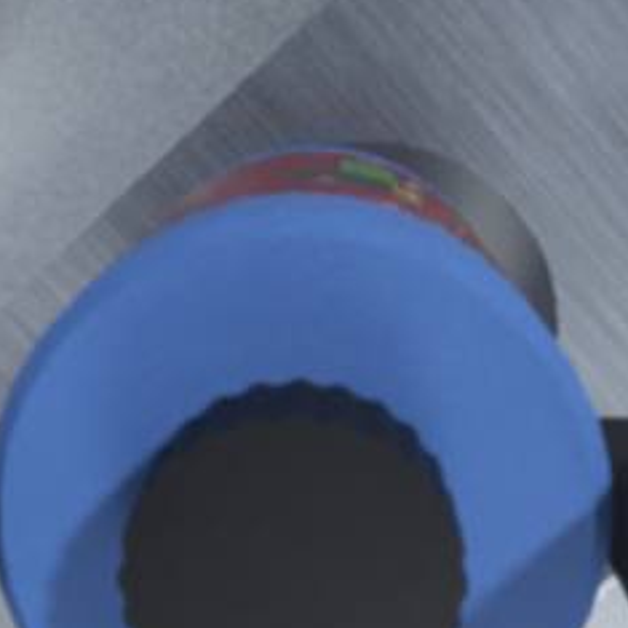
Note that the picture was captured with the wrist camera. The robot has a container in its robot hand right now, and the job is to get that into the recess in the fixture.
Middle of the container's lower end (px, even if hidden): (315, 331)
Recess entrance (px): (367, 334)
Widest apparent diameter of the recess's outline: 380 px
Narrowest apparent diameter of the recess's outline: 368 px
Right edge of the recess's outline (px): (557, 335)
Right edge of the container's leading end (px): (486, 331)
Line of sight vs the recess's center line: 13°
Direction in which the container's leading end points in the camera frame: [0.02, -0.26, 0.97]
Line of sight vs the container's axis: 13°

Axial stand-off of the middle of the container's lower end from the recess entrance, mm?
Can't tell exactly when looking along the axis: roughly 0 to 8 mm. A side view would settle it.
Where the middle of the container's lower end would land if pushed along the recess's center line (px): (315, 325)
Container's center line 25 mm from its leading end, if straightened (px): (311, 367)

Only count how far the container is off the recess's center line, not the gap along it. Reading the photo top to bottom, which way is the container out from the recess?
Toward the top

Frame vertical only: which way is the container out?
Toward the top

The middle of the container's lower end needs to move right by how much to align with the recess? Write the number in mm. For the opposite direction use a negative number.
+9.1

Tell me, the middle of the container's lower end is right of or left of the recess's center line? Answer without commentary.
Left
